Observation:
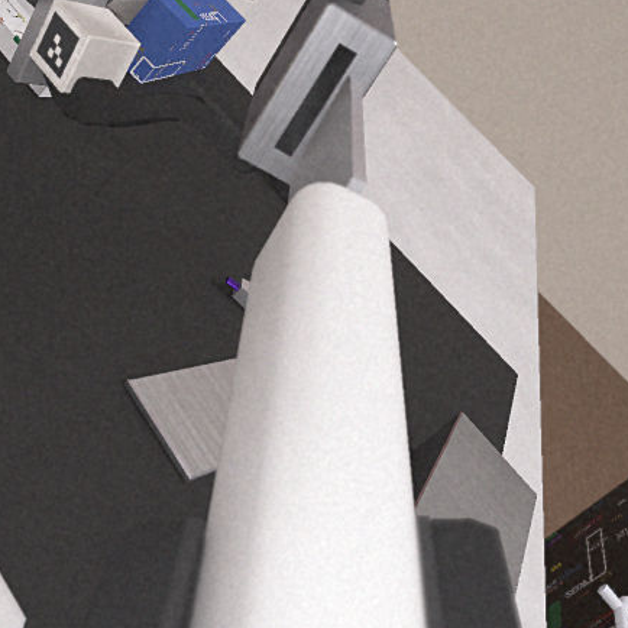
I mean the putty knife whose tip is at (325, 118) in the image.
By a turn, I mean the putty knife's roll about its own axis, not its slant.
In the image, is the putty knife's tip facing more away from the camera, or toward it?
away

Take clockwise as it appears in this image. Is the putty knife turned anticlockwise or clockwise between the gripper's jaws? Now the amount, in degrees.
clockwise, 30°
